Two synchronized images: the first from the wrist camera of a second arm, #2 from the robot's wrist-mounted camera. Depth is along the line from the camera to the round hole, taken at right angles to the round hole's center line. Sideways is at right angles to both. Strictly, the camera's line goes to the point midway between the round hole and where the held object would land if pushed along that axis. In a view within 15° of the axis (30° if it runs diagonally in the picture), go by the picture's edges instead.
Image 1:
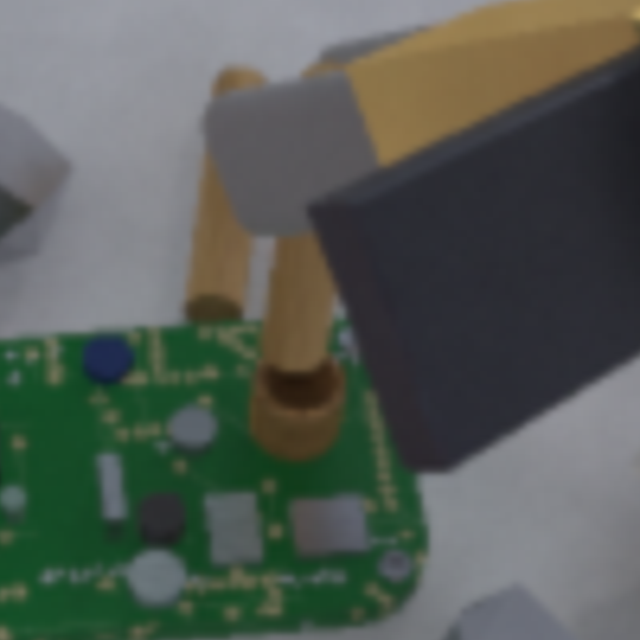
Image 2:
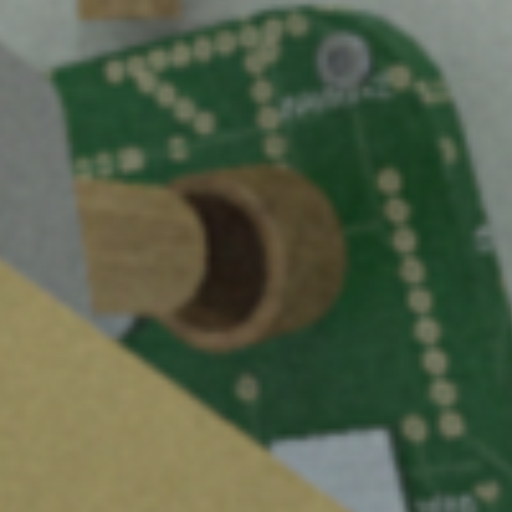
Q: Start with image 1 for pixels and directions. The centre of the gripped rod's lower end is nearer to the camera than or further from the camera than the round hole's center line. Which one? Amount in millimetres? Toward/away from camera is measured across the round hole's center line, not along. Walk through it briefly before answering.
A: Image 1: tip at (292, 347), round hole at (300, 379)
Image 2: tip at (150, 250), round hole at (206, 261)
Let g be the gap along the axis, d the offset away from image 1's camera, and s the offset to the right in image 1
s ≈ -1.5 mm
In image 1 it looks 4.2 mm out along the axis: 0.57 g + 0.82 d = 4.2
In image 2 it looks -1.6 mm across the axis (down is positive): -0.97 d + 0.26 s = -1.6
Solving: g = 5.6 mm, d = 1.2 mm
=> further, 1.2 mm
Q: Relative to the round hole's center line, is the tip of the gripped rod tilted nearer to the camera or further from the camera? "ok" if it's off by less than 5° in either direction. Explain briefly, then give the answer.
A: Tip at (292, 347)
20 mm back along its center line: (310, 241)
If it were straight, that would be at (303, 256)
The difference has a component of 17.0 px further from the camera
At about 6.17 px/mm, that's 17.0 / 6.17 = 2.8 mm
Its rear end leans asin(2.8 / 20) = 8° that way, so its tip points nearer to the camera
=> nearer
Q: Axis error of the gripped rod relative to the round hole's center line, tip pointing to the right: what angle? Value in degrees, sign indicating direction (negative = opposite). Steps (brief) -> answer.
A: Tip at (292, 347)
20 mm back along its center line: (310, 241)
If it were straight, that would be at (303, 256)
The difference has a component of 5.4 px to the right
At about 7.92 px/mm, that's 5.4 / 7.92 = 0.7 mm
Its rear end leans asin(0.7 / 20) = 2° that way, so its tip points to the left
=> -2
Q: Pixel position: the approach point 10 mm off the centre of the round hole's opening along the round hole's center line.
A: (305, 337)
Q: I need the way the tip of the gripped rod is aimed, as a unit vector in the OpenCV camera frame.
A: [-0.07, 0.54, 0.84]
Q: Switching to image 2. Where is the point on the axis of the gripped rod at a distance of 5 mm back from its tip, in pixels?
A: (117, 248)
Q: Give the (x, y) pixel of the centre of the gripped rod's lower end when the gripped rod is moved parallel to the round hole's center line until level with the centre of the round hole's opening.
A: (188, 243)
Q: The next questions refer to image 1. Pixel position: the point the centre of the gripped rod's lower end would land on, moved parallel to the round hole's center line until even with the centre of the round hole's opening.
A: (290, 370)
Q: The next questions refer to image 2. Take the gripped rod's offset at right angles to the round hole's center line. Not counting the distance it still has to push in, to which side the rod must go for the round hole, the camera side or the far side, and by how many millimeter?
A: To the camera side, 1.1 mm.
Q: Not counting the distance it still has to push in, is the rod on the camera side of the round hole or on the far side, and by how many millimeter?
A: On the far side, 1.1 mm.
